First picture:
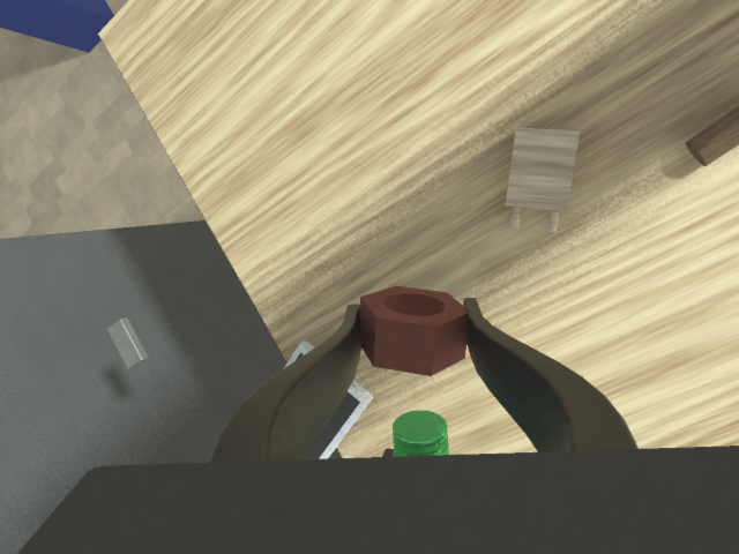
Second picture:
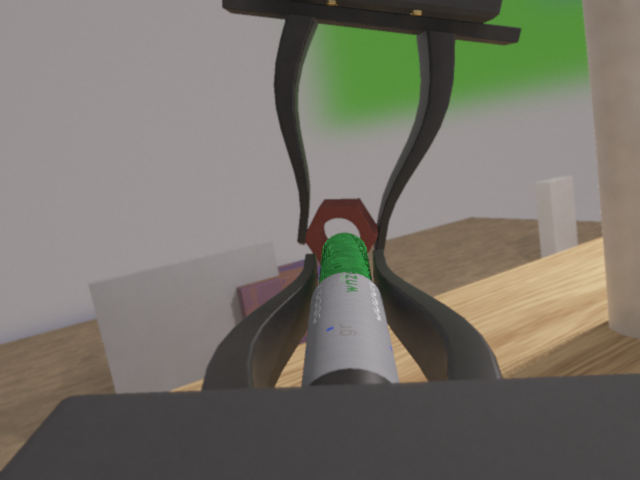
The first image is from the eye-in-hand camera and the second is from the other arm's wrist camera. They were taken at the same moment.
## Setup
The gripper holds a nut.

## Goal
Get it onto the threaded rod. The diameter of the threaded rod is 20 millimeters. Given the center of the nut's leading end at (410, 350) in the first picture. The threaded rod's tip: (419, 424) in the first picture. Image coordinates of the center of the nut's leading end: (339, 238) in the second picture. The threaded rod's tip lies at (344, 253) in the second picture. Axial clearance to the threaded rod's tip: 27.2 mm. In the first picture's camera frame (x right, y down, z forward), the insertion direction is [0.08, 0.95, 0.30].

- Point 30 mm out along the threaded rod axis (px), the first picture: (414, 346)
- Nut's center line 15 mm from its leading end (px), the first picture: (413, 309)
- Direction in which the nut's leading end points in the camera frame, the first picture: [-0.06, 0.95, 0.31]
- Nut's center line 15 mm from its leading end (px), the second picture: (343, 229)
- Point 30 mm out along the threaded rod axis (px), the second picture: (343, 231)
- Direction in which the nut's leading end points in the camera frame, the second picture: [-0.17, 0.31, -0.94]
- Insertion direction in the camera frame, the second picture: [-0.03, 0.33, -0.94]
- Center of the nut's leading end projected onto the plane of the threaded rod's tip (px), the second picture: (339, 258)
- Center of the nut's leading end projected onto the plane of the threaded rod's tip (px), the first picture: (414, 419)

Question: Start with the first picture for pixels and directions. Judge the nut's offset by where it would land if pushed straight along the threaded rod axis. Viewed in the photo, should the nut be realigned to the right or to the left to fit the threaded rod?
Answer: Right

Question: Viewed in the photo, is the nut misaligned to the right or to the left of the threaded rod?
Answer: Left

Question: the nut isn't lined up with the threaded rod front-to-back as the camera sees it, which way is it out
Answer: back, away from the camera

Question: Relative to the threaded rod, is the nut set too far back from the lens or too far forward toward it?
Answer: Too far back from the lens, 2.8 mm.

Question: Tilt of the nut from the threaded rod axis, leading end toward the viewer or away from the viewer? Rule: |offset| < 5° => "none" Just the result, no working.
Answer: none

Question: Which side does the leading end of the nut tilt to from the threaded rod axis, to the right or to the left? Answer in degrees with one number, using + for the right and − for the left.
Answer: -8.0

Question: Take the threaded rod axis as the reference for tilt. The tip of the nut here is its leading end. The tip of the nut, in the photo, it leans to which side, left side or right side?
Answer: left
